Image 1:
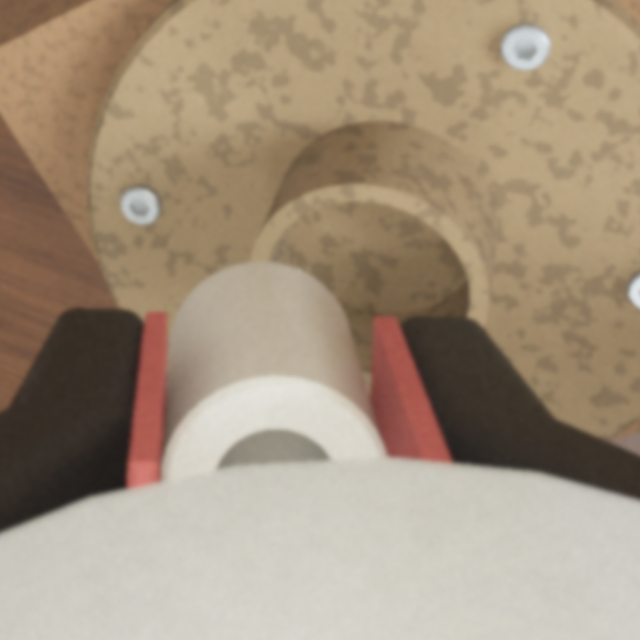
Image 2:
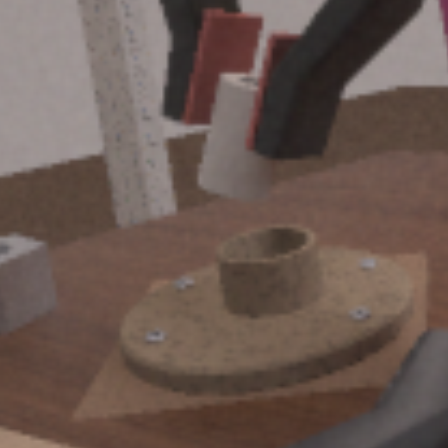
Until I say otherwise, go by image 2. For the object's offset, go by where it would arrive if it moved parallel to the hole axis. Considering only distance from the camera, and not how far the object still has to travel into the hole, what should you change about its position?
Move it closer to the camera
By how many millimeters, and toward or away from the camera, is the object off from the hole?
6.5 mm away from the camera.
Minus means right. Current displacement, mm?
5.6 mm
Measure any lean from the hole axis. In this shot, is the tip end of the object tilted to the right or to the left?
It's tilted to the left.
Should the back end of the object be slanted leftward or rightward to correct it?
It should be slanted leftward.
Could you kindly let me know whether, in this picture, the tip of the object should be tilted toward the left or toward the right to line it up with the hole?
The tip should be tilted toward the right.
